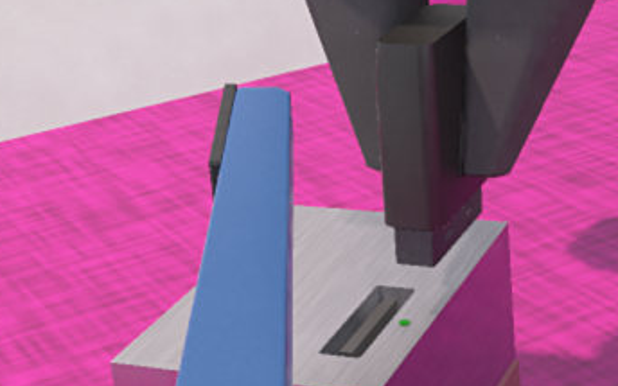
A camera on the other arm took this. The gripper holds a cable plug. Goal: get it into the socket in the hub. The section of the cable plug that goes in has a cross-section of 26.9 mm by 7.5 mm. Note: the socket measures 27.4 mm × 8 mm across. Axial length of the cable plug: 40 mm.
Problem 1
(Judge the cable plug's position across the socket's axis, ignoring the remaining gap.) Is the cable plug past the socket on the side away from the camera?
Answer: Yes
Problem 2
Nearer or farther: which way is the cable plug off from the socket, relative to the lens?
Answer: Farther
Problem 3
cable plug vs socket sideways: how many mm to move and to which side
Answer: 14 mm, left
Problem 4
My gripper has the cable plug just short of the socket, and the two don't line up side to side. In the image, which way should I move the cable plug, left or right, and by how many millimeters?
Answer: Left, 14 mm
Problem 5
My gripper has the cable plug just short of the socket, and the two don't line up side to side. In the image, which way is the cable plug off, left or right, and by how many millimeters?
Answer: Right, 14 mm
